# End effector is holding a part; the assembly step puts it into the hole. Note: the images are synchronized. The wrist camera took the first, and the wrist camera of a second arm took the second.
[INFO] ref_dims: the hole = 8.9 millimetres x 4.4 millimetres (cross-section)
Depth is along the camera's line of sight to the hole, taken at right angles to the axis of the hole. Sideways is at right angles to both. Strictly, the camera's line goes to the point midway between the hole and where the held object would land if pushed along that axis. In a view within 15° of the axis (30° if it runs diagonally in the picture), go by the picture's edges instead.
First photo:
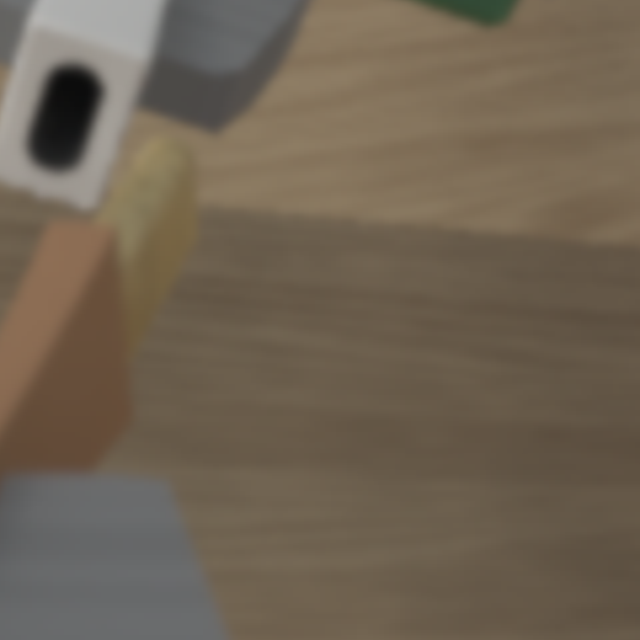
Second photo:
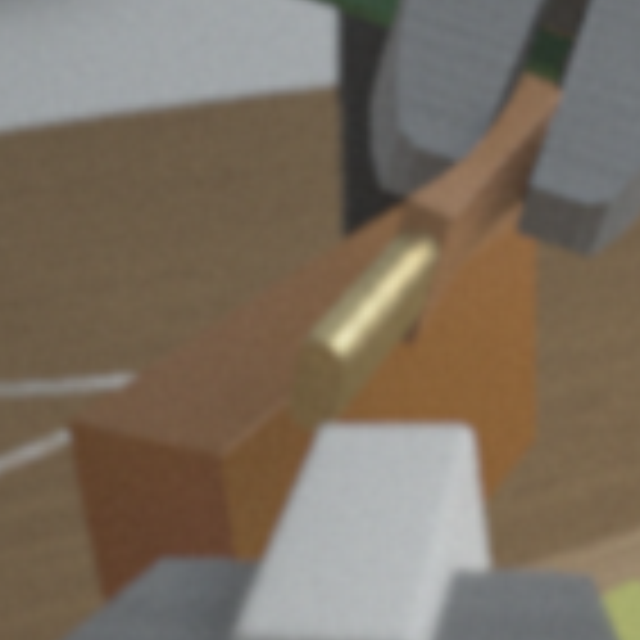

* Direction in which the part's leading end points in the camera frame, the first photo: [0.17, -0.41, 0.89]
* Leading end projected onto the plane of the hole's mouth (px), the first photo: (183, 122)
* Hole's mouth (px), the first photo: (64, 119)
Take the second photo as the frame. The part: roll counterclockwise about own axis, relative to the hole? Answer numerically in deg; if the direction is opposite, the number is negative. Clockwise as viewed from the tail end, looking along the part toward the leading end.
21.2
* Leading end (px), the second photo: (315, 387)
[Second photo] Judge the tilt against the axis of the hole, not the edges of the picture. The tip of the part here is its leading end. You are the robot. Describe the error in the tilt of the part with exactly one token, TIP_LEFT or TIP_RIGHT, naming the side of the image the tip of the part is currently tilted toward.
TIP_LEFT
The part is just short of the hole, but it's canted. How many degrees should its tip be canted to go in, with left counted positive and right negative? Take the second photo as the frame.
-9.7°
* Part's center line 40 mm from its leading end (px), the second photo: (511, 155)
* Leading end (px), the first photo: (171, 192)
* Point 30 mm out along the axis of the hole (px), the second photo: (485, 275)
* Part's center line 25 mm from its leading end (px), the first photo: (35, 422)
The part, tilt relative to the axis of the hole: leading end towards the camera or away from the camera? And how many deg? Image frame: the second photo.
Away, 4.6 deg
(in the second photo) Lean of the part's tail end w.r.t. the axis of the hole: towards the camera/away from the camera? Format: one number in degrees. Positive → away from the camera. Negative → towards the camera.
-4.6
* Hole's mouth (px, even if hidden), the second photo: (410, 515)
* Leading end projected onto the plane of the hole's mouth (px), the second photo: (274, 476)
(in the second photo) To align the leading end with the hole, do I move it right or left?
Right
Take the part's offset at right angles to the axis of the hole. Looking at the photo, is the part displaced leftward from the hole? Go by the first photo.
No
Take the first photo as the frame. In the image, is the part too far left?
No
